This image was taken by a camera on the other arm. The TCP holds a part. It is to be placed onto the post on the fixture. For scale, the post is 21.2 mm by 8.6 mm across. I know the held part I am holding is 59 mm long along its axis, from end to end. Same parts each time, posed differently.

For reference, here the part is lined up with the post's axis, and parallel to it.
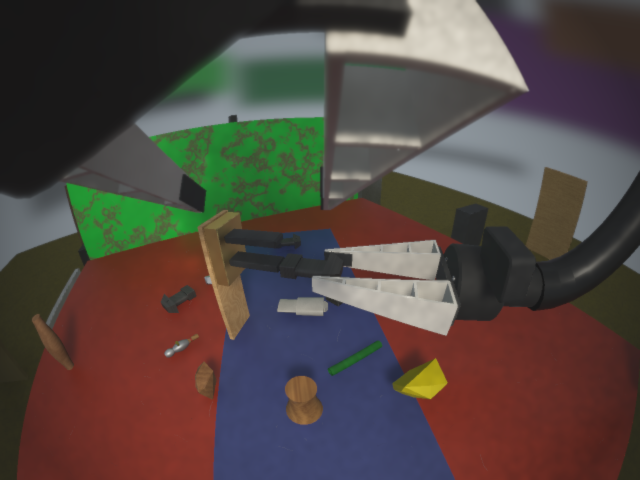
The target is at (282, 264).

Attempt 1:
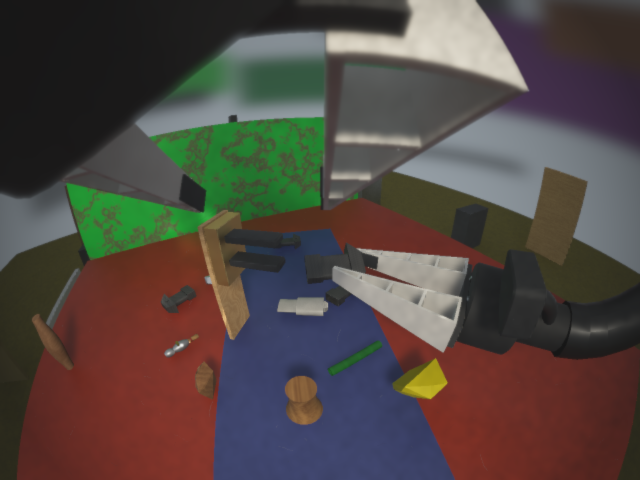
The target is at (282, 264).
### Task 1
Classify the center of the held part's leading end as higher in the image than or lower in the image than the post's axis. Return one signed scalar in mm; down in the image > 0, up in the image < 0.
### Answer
2.3
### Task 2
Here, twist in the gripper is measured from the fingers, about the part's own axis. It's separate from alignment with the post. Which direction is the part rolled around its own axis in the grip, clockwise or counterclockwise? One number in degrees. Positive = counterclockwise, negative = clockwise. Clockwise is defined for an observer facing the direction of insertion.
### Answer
31
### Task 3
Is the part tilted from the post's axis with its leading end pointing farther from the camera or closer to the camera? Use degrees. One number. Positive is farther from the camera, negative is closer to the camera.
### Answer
-18
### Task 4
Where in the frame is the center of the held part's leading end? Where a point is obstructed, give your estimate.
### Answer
(306, 269)
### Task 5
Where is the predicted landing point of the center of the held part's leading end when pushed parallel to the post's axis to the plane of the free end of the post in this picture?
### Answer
(282, 266)
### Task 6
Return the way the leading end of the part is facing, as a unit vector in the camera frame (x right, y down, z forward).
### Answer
[-0.99, 0.09, -0.12]
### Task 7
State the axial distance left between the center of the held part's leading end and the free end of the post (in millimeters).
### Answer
25.5 mm

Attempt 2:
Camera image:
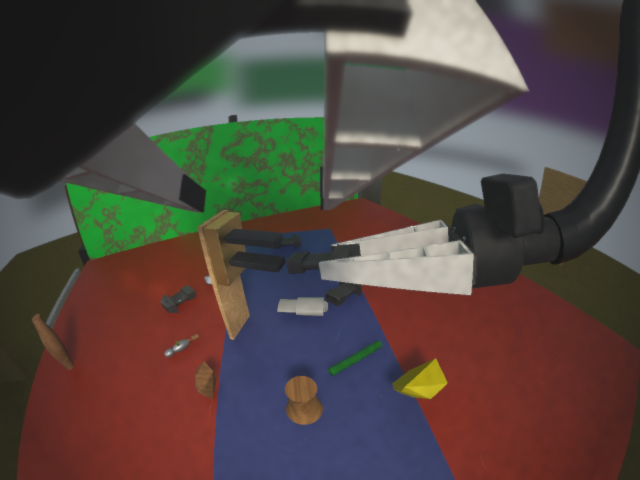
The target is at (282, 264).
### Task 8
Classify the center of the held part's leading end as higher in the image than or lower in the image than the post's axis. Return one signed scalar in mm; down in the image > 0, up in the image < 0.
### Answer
-3.1
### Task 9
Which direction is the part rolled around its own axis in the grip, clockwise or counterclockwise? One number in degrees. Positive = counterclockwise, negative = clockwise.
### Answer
0
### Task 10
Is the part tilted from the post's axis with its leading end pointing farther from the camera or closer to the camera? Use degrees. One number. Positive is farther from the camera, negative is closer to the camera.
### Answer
5
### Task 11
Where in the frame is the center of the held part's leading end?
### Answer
(292, 262)
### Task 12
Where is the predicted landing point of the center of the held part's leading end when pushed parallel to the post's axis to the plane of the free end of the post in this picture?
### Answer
(282, 261)
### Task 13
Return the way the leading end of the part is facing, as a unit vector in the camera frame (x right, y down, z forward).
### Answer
[-0.96, 0.09, 0.28]
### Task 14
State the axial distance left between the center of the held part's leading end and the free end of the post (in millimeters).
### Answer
10.9 mm

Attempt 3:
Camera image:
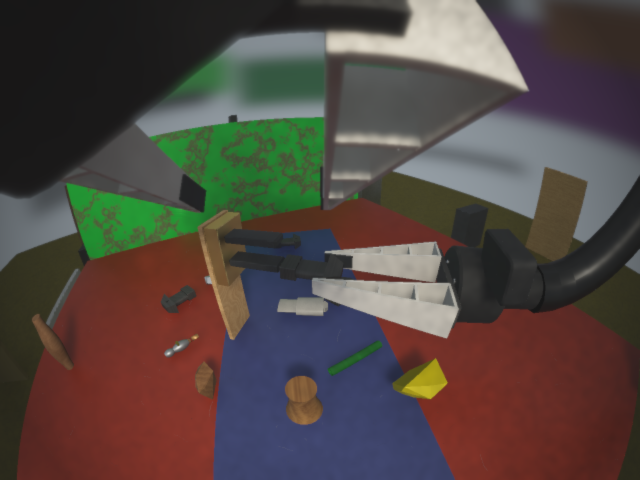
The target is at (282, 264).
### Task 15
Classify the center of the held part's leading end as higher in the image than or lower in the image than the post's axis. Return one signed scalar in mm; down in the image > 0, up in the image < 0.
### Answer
1.3
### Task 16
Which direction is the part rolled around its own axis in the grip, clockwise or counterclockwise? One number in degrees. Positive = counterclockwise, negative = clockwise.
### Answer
0
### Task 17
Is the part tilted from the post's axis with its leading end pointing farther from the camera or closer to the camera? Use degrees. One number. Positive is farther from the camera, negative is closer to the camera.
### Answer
-3
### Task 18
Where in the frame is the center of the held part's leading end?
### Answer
(284, 266)
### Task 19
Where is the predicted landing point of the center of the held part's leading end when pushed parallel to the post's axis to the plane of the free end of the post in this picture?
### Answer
(281, 265)
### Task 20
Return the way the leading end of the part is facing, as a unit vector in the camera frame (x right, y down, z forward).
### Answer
[-0.98, -0.11, 0.17]
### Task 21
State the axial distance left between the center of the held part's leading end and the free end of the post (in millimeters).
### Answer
2.9 mm

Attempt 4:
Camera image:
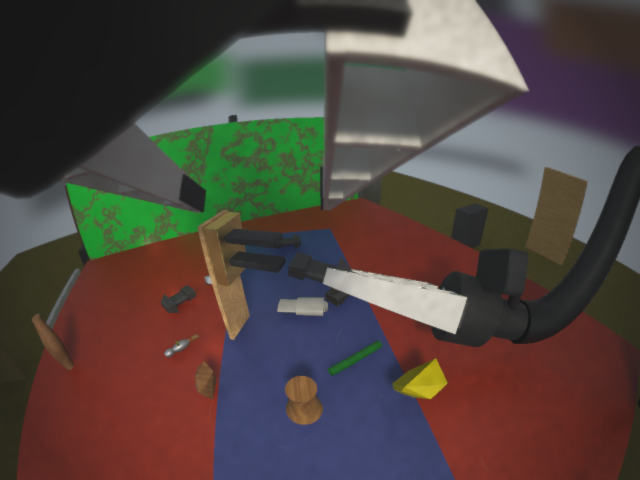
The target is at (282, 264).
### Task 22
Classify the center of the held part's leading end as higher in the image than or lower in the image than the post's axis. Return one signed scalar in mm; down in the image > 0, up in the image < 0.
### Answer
-2.5
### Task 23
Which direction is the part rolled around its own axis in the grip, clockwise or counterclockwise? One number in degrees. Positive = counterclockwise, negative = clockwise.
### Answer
31
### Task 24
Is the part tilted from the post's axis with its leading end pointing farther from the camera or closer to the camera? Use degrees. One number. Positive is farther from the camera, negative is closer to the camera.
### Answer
-6
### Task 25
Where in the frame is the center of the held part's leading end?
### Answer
(292, 263)
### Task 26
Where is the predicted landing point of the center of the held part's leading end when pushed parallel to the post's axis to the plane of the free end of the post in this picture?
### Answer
(282, 262)
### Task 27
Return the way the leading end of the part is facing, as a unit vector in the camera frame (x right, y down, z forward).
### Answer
[-0.96, -0.27, 0.12]
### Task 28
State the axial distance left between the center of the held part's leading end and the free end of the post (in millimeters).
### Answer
11.2 mm

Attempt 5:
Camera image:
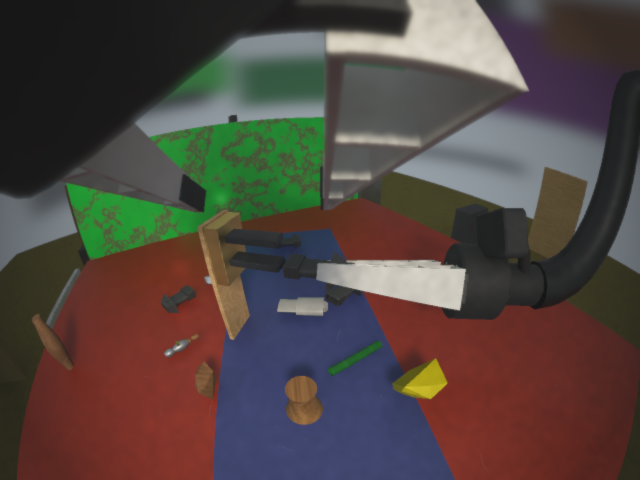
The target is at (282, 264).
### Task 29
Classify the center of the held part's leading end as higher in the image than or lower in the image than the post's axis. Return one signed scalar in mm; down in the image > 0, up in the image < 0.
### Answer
-0.1
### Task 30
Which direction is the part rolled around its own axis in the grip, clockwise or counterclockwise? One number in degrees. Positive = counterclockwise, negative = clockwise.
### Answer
27
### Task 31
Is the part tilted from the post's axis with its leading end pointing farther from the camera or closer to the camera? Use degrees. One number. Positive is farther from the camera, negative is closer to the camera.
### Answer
0
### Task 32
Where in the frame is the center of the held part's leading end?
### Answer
(287, 265)
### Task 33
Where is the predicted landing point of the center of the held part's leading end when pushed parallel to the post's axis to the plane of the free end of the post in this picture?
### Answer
(282, 264)
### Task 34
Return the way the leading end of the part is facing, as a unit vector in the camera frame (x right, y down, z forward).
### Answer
[-0.98, -0.08, 0.20]
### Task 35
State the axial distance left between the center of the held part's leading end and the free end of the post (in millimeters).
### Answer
5.7 mm

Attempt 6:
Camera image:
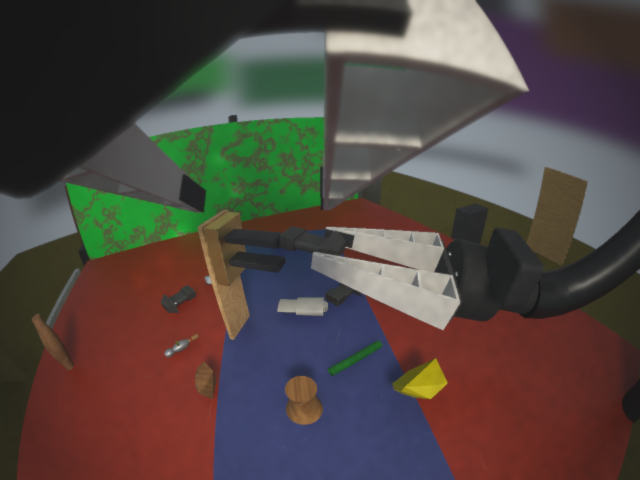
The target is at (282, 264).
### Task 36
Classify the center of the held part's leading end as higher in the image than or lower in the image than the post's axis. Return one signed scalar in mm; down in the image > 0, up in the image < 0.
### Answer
-29.1
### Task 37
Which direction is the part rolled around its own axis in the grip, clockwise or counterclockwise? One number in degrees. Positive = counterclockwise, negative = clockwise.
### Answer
-4
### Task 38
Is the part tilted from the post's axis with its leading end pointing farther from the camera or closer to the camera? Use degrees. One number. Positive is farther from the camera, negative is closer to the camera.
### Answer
5
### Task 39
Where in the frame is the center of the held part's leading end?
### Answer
(285, 236)
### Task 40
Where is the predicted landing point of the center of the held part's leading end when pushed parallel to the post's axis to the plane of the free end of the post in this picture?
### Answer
(282, 236)
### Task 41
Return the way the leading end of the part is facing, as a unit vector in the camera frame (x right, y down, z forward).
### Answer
[-0.92, -0.23, 0.30]
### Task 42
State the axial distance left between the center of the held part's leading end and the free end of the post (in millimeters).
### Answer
3.4 mm

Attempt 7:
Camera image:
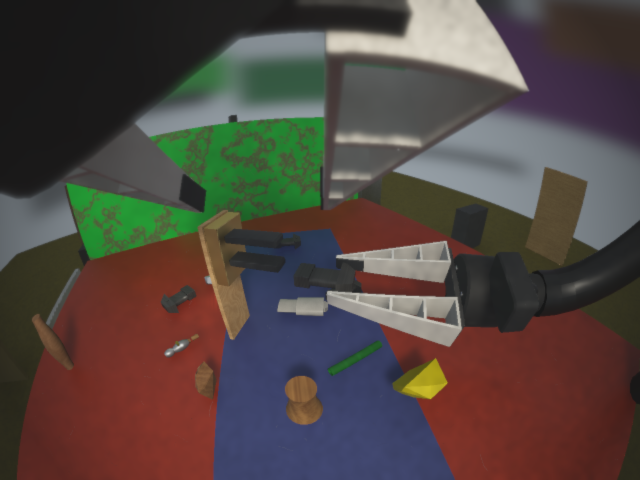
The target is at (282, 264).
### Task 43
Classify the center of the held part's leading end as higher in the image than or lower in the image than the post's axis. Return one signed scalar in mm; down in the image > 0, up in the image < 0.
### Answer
8.0
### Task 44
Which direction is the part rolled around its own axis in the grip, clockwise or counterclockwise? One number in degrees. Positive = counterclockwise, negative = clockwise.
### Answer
-15
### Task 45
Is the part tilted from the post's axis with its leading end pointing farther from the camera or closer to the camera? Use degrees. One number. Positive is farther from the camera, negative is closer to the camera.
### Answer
0
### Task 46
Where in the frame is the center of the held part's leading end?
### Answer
(297, 274)
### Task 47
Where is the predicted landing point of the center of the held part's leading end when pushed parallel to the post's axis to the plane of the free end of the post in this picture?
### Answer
(284, 272)
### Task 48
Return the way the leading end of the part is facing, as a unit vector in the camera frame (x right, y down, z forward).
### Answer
[-0.97, -0.09, 0.21]
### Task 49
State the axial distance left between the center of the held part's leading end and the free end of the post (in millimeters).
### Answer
14.9 mm
